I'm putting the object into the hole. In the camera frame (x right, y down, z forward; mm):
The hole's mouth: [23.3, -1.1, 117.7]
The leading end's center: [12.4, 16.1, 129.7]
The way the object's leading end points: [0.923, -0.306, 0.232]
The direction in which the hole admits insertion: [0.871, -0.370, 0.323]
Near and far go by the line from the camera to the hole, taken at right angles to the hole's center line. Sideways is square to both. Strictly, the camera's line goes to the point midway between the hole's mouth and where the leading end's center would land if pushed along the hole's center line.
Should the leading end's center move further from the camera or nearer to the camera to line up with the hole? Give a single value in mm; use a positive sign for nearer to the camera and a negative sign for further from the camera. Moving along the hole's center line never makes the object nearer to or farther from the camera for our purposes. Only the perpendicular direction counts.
+18.0

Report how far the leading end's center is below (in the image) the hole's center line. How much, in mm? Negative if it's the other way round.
+9.5

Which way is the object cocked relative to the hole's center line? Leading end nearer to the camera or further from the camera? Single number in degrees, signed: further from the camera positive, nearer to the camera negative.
-4.8

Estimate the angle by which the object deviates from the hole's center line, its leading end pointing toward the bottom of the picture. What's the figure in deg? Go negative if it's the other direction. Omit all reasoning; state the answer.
+5.2
